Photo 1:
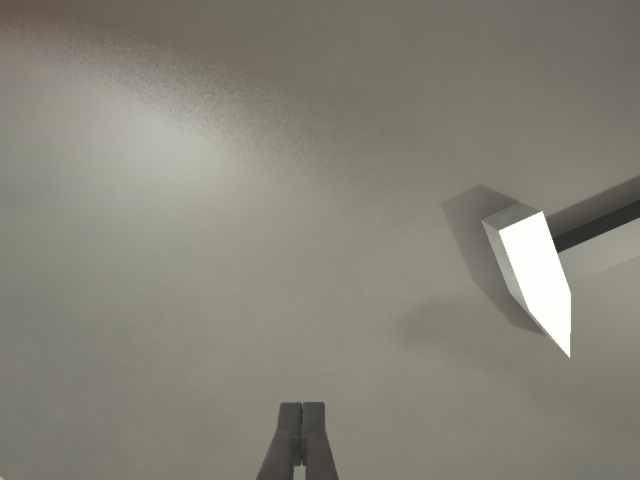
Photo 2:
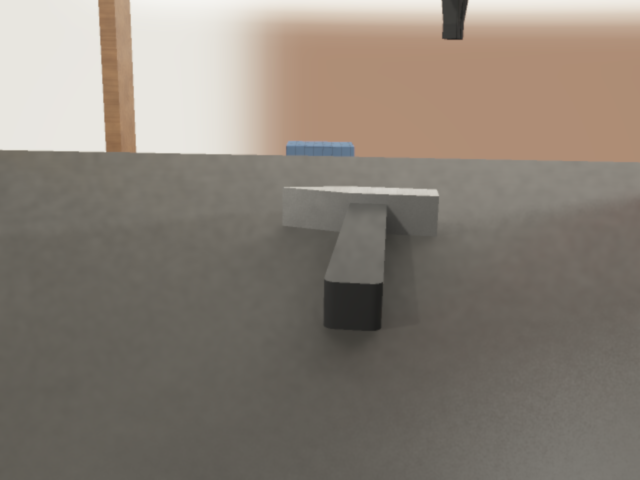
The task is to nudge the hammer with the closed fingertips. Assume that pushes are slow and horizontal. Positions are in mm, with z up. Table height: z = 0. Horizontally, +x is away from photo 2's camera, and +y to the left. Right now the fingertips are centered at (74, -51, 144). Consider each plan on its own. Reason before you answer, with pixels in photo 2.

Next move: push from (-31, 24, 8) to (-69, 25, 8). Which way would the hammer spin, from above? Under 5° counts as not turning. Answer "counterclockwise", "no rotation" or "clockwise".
Center of mass: (372, 213)
Path: (371, 210) to (372, 219)
The line of the push goes through the center of mass.
That leaves almost no lever to turn it.
Answer: no rotation

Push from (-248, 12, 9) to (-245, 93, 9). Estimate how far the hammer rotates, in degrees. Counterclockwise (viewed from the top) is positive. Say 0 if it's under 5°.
Center of mass: (372, 213)
Path: (428, 295) to (260, 290)
Looking along the push, its line passes 172 mm left of the center of mass.
Pushing on the left turns it clockwise.
Answer: -20

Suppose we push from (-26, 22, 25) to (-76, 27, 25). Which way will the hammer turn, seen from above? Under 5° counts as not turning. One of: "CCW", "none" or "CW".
Center of mass: (372, 213)
Path: (373, 188) to (371, 199)
Looking along the push, its line passes 1 mm right of the center of mass.
That leaves almost no lever to turn it.
Answer: none
